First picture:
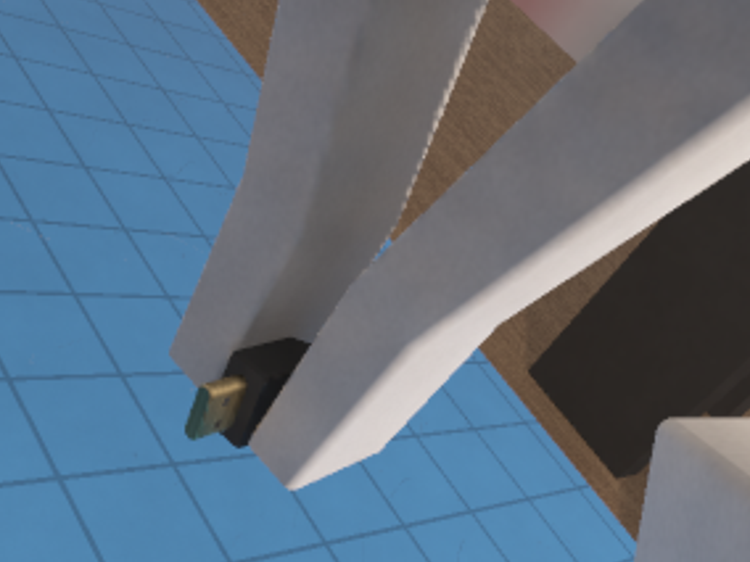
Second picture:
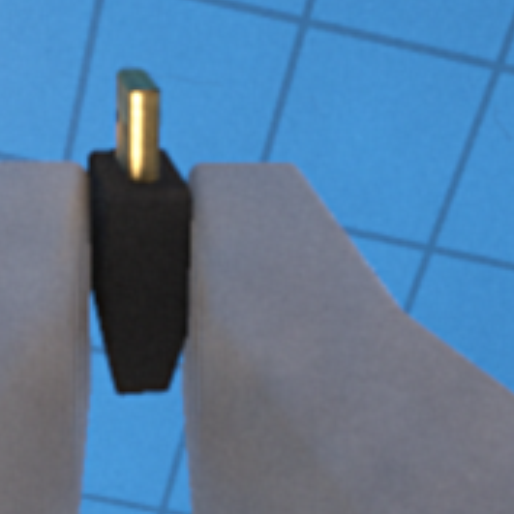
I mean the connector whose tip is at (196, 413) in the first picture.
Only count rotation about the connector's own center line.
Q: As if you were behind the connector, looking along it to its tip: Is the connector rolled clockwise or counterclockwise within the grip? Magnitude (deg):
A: 9 deg clockwise
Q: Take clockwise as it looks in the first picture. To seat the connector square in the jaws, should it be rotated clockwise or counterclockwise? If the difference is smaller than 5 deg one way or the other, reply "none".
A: Clockwise
